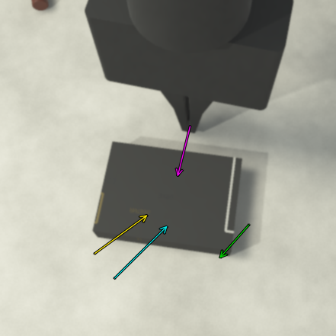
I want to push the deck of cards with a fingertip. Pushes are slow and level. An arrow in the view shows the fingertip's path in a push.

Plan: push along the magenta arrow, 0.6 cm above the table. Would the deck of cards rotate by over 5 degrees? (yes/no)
no
